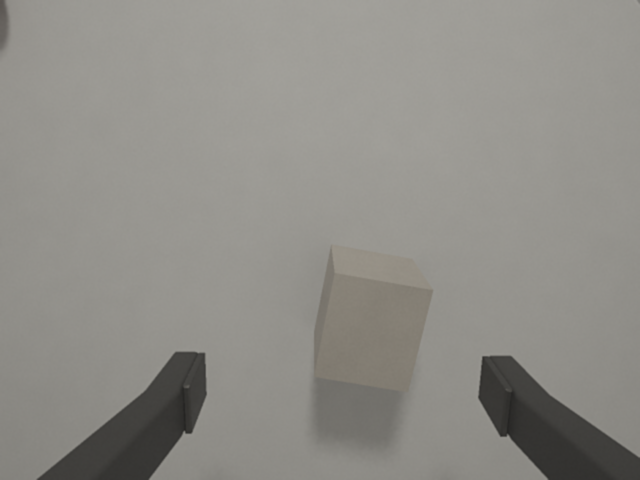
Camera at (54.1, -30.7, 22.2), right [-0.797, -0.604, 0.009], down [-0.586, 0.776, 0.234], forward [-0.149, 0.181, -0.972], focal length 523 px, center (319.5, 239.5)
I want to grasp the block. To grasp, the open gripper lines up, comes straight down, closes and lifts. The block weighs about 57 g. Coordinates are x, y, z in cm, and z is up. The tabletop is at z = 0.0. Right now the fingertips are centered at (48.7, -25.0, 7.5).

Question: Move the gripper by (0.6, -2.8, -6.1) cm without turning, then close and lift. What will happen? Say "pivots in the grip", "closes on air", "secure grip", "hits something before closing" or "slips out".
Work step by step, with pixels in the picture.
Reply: Open fingertips: (263, 242) and (468, 245)
Their height above the table: 1.4 cm
Way in: clear.
The fingers overlap it by 2.9 cm from their tips.
They meet a corner or a slope.
That's too steep for friction to hold.
Answer: slips out

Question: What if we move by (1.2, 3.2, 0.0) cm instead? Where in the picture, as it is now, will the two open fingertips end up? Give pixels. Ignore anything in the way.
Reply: (117, 427) and (384, 430)

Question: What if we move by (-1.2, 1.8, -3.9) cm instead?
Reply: (225, 376) and (441, 378)
